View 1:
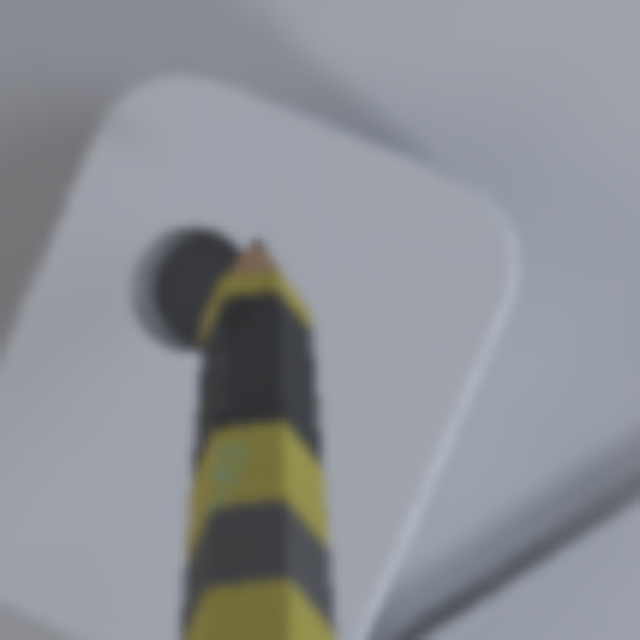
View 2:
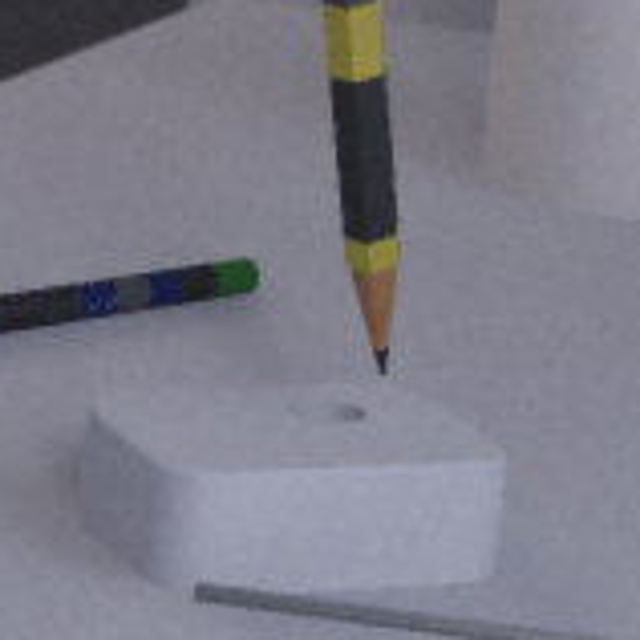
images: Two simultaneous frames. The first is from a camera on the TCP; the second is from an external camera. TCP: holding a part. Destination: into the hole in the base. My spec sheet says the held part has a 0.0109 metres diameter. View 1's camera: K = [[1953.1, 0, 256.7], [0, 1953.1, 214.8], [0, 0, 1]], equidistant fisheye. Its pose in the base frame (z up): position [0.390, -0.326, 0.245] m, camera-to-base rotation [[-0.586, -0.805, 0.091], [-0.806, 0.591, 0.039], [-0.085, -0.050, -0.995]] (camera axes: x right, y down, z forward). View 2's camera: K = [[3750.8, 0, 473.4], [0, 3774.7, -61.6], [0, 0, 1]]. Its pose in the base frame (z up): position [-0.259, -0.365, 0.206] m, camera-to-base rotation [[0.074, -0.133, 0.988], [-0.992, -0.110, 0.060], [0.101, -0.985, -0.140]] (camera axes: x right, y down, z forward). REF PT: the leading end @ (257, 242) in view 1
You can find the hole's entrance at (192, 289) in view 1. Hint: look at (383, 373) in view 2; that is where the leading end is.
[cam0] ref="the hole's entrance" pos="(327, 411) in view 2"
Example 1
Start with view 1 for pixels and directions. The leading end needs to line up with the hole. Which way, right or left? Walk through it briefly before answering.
Leading end at (257, 242), hole at (192, 289)
Gap along the axis ≈ 8.4 mm
Pushed straight in, it lands at (263, 245)
Its miss has a component of 70.8 px right
Scale that way ≈ 8.65 px/mm
Offset = 70.8 / 8.65 = 8.2 mm
Answer: left
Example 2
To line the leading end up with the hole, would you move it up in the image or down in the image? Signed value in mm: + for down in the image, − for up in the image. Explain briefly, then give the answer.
Leading end at (257, 242), hole at (192, 289)
Gap along the axis ≈ 8.4 mm
Pushed straight in, it lands at (263, 245)
Its miss has a component of 43.9 px up in the image
Scale that way ≈ 8.69 px/mm
Offset = 43.9 / 8.69 = 5.1 mm
Answer: 5.1
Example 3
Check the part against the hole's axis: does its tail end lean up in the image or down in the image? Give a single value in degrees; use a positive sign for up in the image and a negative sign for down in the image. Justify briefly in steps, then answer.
Leading end at (257, 242)
50 mm back along its center line: (257, 417)
If it were straight, that would be at (207, 221)
The difference has a component of 196.2 px down in the image
At about 11.66 px/mm, that's 196.2 / 11.66 = 16.8 mm
Its tail end leans asin(16.8 / 50) = 20° that way, so its leading end points up in the image
Answer: -20
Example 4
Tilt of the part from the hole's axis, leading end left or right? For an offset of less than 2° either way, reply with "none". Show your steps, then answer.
Leading end at (257, 242)
50 mm back along its center line: (257, 417)
If it were straight, that would be at (207, 221)
The difference has a component of 46.3 px right
At about 11.61 px/mm, that's 46.3 / 11.61 = 4.0 mm
Its tail end leans asin(4.0 / 50) = 5° that way, so its leading end points left
Answer: left
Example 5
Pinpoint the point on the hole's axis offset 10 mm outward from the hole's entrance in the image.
(181, 288)
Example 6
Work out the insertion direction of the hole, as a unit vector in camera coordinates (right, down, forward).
[0.08, 0.05, 1.00]
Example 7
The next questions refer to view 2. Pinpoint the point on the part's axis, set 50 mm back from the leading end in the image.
(362, 133)
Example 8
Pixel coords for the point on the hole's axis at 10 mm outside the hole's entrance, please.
(332, 358)
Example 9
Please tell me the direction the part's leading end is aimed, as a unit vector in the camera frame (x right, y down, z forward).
[0.06, 0.90, 0.44]
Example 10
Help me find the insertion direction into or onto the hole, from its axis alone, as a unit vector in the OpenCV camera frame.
[-0.10, 0.98, 0.14]
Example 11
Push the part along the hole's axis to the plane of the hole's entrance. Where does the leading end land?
(378, 418)
